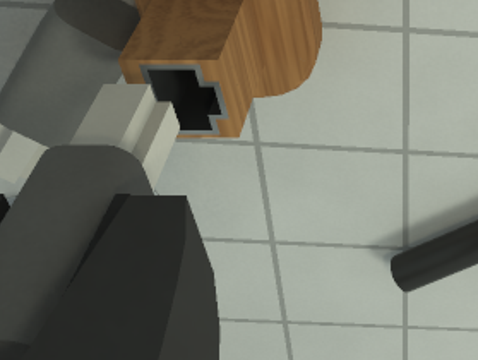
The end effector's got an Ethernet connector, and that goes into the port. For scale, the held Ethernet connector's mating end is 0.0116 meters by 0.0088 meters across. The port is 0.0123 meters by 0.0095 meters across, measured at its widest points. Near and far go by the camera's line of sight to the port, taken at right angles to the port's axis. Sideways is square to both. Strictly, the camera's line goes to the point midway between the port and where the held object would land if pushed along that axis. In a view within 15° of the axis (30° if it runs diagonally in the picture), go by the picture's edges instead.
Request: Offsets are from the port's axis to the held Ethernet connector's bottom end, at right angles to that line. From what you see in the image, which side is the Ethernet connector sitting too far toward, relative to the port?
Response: The left
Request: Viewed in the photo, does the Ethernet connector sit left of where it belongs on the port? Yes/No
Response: Yes
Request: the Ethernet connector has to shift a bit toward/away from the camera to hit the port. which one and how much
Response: away, 1.1 mm
